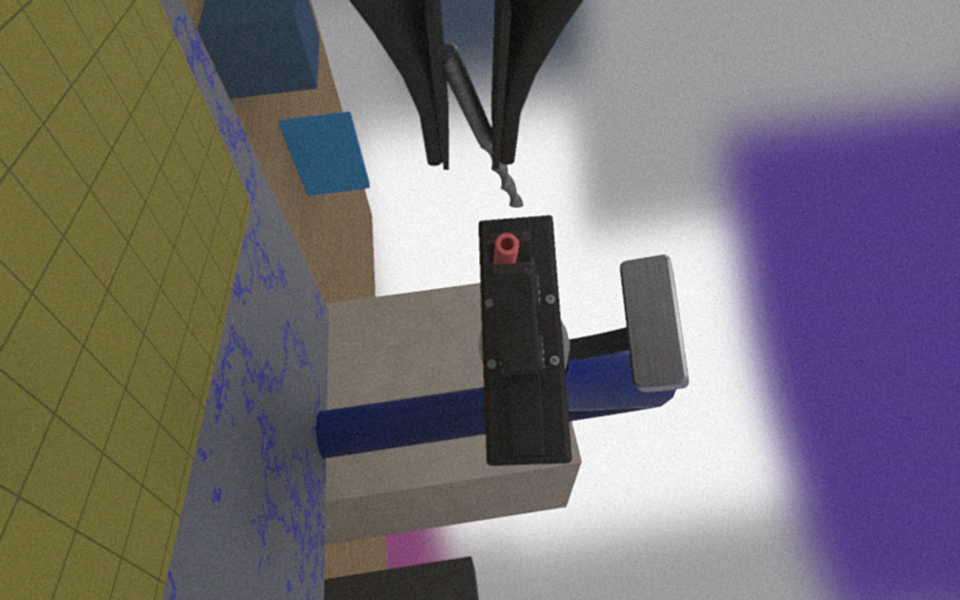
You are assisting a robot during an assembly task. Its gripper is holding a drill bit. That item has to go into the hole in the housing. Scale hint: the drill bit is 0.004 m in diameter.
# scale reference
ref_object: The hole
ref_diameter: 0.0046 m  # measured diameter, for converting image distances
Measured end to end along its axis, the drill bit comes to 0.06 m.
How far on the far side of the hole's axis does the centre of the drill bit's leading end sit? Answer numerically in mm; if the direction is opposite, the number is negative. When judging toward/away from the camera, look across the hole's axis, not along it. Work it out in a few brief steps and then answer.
Leading end at (516, 205), hole at (507, 243)
Gap along the axis ≈ 35.7 mm
Pushed straight in, it lands at (509, 255)
Its miss has a component of 10.8 px to the near side
Scale that way ≈ 2.82 px/mm
Offset = 10.8 / 2.82 = 3.8 mm
Final answer: -3.8
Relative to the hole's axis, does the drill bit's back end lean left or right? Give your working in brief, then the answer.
Leading end at (516, 205)
50 mm back along its center line: (463, 90)
If it were straight, that would be at (535, 78)
The difference has a component of 69.7 px left
At about 5.5 px/mm, that's 69.7 / 5.5 = 12.7 mm
Its back end leans asin(12.7 / 50) = 15° that way, so its leading end points right
Final answer: left
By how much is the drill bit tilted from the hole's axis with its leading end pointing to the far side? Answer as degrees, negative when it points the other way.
4
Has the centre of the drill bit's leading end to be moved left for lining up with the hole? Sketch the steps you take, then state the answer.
Leading end at (516, 205), hole at (507, 243)
Gap along the axis ≈ 35.7 mm
Pushed straight in, it lands at (509, 255)
Its miss has a component of 3.8 px right
Scale that way ≈ 3.04 px/mm
Offset = 3.8 / 3.04 = 1.2 mm
Final answer: yes
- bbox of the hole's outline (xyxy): [500, 237, 513, 250]
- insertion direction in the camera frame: [0.00, 0.28, 0.96]
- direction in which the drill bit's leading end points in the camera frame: [0.26, 0.25, 0.93]
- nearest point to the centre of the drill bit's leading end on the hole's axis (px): (513, 191)
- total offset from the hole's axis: 4.0 mm
